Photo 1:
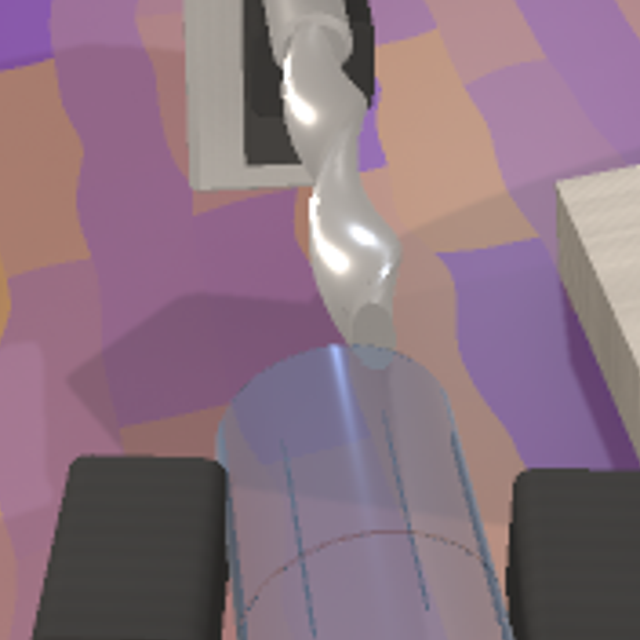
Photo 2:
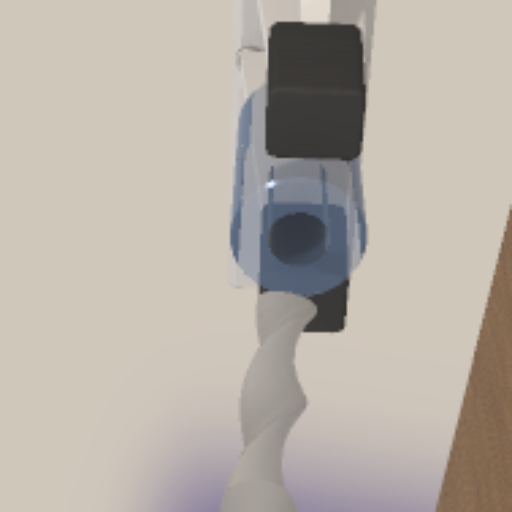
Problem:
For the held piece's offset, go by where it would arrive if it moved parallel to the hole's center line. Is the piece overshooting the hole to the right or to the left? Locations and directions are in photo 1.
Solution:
right

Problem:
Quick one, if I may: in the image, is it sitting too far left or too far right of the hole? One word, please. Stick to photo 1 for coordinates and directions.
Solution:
right

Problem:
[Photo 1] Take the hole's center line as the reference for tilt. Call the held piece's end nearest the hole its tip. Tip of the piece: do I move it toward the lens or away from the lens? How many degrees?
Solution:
Toward the lens, 4°

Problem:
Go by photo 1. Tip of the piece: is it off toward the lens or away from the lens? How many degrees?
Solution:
Away from the lens, 4°

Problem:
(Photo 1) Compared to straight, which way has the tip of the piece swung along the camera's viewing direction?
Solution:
Away from the camera
